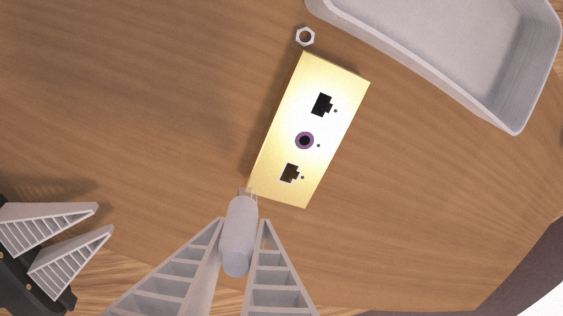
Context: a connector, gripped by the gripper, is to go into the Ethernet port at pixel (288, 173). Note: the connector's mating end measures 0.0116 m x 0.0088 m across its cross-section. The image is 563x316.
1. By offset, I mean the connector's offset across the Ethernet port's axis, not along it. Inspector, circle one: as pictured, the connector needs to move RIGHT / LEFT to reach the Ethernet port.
Right
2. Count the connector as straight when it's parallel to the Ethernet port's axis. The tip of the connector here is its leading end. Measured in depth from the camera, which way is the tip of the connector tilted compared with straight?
Away from the camera
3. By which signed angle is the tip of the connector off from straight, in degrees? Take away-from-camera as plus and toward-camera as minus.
+9°
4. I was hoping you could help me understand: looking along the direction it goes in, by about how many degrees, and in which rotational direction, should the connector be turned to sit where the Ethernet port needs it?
22° clockwise
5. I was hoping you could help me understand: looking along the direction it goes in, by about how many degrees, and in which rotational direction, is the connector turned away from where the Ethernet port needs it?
22° counterclockwise
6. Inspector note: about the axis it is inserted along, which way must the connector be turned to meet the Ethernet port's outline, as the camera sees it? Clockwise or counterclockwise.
clockwise
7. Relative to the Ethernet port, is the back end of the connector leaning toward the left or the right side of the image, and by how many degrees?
Toward the left side, 2 degrees
